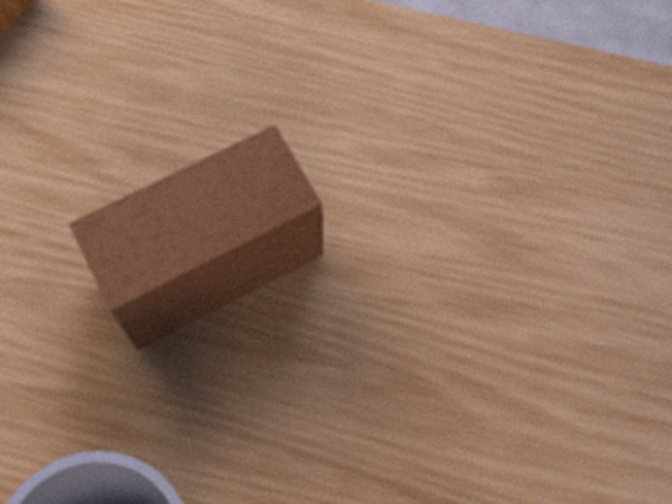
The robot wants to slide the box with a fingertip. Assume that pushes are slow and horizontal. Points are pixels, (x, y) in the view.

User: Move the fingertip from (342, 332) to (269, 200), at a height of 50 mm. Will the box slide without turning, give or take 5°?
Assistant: No
